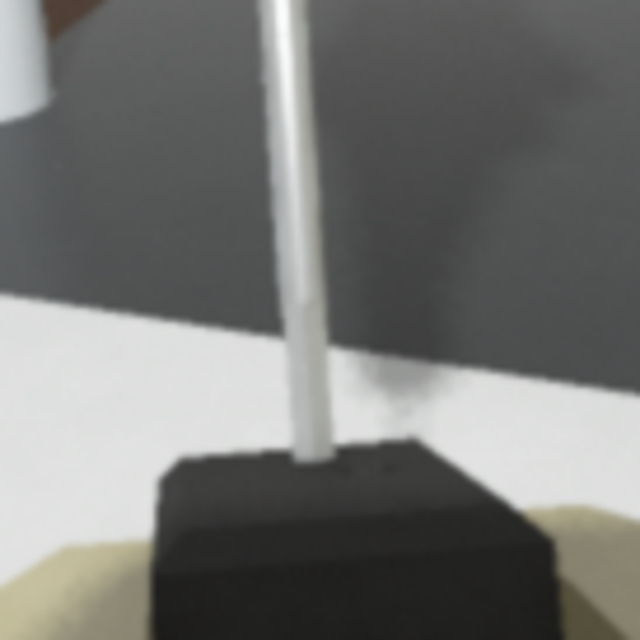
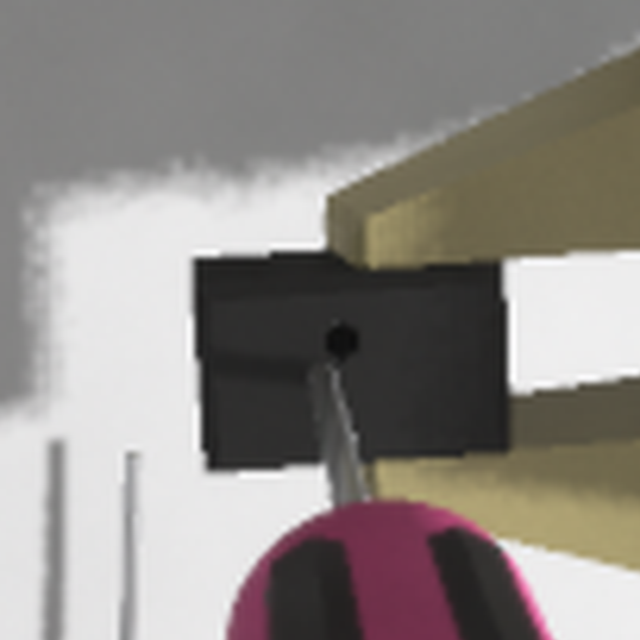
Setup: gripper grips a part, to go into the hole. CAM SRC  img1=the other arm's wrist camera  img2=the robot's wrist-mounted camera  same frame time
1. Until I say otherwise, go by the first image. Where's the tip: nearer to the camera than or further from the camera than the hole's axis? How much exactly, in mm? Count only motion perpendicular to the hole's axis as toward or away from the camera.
Further, 1.8 mm

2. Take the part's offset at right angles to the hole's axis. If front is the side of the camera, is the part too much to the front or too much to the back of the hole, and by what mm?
Too much to the back, 1.8 mm.

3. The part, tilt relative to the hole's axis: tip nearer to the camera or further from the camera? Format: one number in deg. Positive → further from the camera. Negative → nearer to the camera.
0

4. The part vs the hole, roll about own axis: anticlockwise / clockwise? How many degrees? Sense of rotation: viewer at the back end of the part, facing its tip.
Unclear from this view: somewhere between 17 degrees anticlockwise and 63 degrees anticlockwise. A closer look or another angle would help.

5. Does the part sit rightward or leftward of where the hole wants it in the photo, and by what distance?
Leftward, 3.4 mm

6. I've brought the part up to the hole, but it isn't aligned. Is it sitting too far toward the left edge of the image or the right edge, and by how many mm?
The left edge, 3.4 mm
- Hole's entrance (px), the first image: [369, 468]
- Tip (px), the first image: [314, 459]
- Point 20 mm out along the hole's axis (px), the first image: [345, 148]
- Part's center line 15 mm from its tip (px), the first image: [298, 224]
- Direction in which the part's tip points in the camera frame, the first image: [0.07, 0.99, -0.10]
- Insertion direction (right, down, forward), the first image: [0.07, 0.99, -0.10]
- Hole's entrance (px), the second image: [340, 342]
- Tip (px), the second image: [322, 375]
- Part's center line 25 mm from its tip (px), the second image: [336, 441]
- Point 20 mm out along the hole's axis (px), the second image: [353, 390]
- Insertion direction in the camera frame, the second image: [-0.08, -0.19, 0.98]
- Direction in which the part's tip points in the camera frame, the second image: [-0.08, -0.19, 0.98]
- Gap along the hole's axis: 0.5 mm
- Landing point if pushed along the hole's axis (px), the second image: [321, 374]
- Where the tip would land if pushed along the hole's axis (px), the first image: [315, 467]

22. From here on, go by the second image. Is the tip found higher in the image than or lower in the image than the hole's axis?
Lower

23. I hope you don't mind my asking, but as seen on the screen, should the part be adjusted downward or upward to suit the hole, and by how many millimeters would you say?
Upward, 3.3 mm
